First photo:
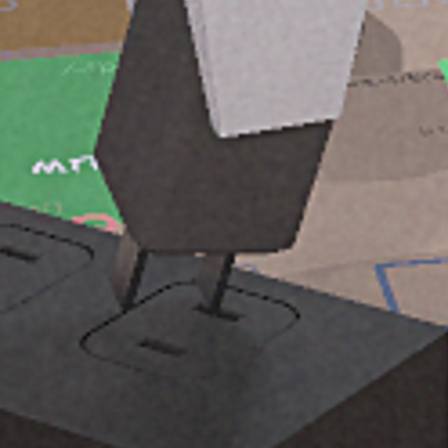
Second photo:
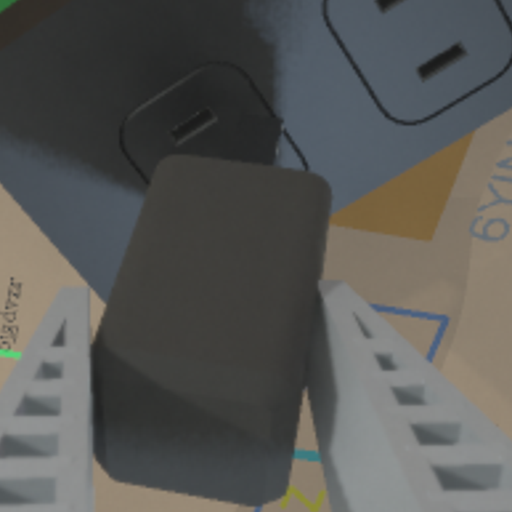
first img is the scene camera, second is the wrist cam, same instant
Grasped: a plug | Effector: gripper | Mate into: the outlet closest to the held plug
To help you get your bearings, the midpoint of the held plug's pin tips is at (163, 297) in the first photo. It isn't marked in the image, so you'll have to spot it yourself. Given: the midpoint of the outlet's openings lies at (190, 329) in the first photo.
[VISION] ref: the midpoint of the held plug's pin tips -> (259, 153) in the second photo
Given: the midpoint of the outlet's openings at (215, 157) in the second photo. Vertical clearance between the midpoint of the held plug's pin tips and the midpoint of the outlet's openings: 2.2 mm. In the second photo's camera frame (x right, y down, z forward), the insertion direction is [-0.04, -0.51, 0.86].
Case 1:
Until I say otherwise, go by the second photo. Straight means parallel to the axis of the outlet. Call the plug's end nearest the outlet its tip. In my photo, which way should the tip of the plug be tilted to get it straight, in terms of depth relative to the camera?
Away from the camera
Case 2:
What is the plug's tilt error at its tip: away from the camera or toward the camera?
The tip is off by 7° toward the camera.
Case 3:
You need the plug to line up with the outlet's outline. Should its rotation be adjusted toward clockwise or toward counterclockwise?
It should be adjusted toward counterclockwise.
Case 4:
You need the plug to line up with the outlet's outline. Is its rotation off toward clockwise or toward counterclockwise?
It's off toward clockwise.
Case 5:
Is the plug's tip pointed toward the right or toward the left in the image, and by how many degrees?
Toward the right, 18°
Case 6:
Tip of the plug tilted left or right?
Right
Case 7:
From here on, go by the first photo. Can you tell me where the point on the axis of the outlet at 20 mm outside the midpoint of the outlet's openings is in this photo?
(184, 194)
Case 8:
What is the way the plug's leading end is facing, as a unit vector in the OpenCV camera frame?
[-0.19, 0.79, 0.59]
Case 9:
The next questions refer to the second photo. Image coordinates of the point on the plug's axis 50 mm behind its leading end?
(193, 411)
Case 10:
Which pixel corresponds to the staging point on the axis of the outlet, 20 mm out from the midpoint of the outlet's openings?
(229, 223)
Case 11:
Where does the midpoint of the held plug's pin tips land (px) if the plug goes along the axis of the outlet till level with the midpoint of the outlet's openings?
(257, 146)
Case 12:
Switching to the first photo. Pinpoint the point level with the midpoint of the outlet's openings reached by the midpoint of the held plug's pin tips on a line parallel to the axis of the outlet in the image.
(163, 312)
